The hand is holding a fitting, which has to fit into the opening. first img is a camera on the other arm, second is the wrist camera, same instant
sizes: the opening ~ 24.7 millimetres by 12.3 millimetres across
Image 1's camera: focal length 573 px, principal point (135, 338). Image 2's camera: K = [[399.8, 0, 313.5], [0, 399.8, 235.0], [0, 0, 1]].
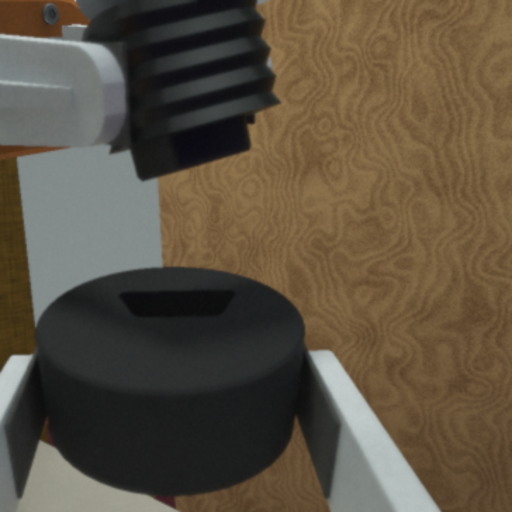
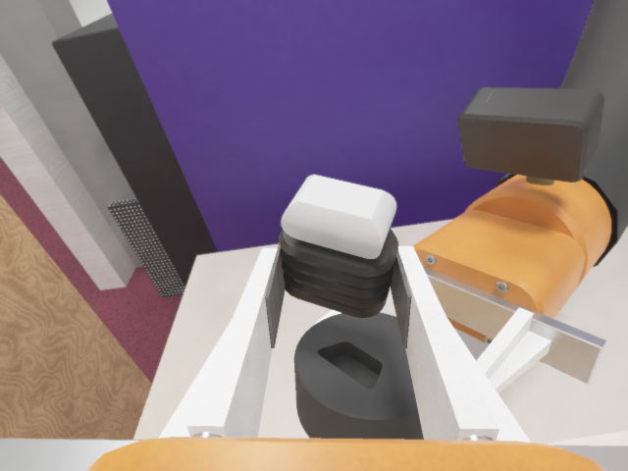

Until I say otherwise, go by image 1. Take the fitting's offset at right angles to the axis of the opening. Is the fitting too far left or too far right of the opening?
right

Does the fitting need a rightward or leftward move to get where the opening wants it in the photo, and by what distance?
Leftward, 4.9 mm

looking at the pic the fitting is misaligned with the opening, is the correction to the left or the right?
to the left

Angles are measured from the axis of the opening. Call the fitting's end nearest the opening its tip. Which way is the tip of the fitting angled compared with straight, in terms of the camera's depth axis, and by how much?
Toward the camera, 12°

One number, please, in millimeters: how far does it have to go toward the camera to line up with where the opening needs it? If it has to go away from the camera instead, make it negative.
+4.1 mm

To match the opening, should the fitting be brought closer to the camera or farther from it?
Closer

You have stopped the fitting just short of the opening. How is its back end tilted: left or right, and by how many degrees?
Left, 14°
